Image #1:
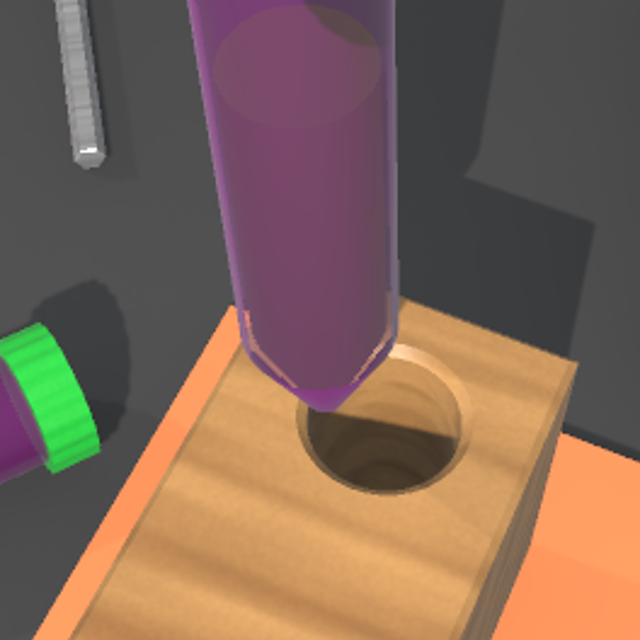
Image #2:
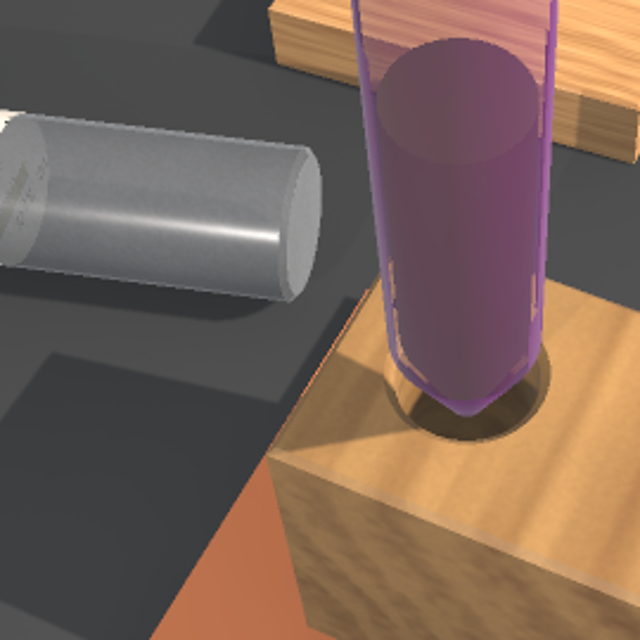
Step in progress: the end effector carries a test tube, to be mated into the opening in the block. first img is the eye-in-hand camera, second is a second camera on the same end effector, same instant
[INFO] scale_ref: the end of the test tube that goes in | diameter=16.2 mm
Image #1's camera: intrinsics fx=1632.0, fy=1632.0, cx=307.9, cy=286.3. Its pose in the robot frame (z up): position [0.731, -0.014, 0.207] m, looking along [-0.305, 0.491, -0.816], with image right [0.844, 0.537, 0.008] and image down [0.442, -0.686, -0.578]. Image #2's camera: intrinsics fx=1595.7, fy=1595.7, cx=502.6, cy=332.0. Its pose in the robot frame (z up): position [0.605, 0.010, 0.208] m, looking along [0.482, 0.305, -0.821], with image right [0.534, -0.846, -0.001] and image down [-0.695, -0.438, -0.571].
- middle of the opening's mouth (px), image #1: (384, 416)
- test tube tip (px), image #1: (325, 396)
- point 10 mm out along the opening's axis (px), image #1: (389, 368)
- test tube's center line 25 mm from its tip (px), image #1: (313, 261)
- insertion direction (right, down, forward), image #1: [-0.01, 0.58, 0.82]
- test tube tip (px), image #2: (466, 400)
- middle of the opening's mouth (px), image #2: (467, 372)
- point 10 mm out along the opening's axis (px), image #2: (465, 323)
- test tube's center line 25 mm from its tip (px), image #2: (463, 278)
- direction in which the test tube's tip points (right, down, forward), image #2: [-0.01, 0.52, 0.85]
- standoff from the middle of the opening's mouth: 0.4 cm
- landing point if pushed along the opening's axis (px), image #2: (467, 420)
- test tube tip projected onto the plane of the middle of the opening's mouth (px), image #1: (324, 417)
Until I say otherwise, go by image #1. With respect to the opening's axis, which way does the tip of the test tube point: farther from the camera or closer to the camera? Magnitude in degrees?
0.6° farther
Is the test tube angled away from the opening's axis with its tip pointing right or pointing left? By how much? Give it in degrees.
3.4° right
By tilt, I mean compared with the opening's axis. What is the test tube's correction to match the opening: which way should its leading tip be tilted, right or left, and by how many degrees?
Left, 3.4 degrees
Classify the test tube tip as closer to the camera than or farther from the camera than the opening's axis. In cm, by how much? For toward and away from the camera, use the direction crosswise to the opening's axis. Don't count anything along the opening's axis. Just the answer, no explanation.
0.1 cm closer
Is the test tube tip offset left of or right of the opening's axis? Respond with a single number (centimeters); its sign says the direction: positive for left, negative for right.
0.7
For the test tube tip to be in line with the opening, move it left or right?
right
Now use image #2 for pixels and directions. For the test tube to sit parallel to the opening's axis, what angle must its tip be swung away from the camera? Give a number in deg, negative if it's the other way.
-3.4
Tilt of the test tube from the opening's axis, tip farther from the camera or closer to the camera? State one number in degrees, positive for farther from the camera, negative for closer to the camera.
3.4
